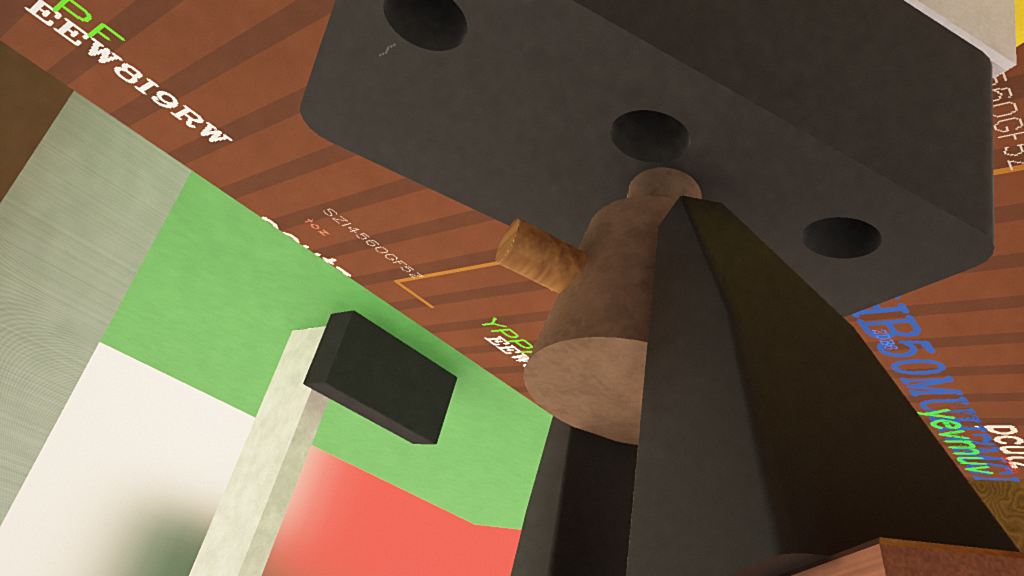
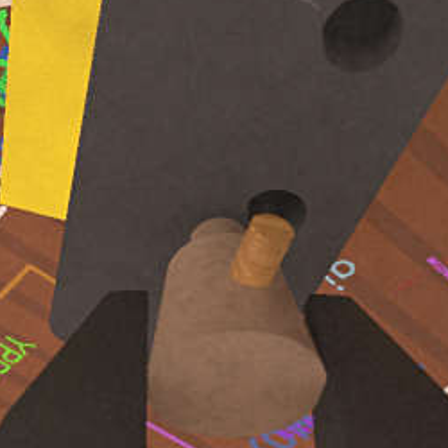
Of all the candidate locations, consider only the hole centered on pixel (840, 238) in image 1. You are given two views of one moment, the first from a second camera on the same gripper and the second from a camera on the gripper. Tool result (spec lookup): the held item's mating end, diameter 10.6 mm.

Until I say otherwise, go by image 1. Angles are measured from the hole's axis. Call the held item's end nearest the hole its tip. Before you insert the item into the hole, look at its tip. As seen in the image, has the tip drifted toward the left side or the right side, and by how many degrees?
The left side, 2.4 degrees
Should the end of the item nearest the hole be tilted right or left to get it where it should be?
right
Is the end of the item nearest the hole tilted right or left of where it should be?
left
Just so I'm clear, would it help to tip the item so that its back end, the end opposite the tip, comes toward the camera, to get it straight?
No
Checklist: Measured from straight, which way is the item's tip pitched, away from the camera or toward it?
The tip is pitched 6.9° away from the camera.
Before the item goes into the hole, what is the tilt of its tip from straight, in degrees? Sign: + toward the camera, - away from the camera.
-6.9°
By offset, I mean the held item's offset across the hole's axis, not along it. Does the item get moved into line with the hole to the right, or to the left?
right
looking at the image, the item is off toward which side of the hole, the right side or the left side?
the left side
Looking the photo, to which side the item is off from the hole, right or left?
Left
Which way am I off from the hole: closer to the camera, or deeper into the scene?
Closer to the camera.
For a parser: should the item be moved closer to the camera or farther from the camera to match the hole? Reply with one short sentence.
It should be moved farther from the camera.
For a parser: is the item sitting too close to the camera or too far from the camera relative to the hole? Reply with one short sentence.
It is too close to the camera.
